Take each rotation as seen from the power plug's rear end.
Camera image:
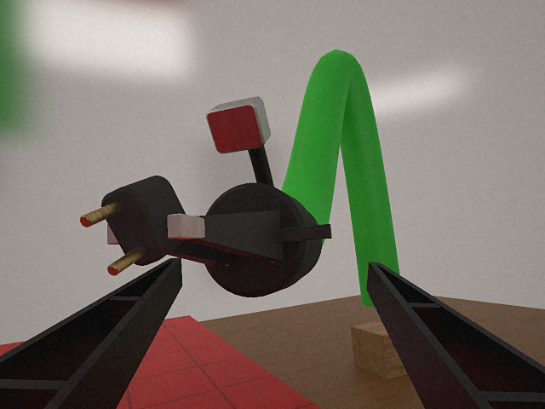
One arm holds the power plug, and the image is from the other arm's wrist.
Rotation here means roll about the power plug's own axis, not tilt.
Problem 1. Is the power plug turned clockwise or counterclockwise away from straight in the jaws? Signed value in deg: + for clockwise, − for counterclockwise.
14
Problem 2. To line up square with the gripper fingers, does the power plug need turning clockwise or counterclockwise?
Counterclockwise
